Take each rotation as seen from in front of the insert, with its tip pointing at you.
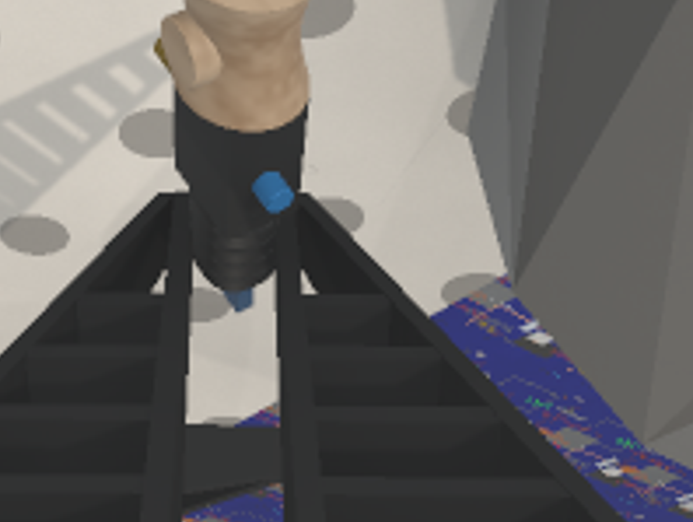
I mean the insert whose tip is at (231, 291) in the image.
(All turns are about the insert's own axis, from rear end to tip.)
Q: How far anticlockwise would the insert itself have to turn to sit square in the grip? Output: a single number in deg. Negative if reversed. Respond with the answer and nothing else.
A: +30
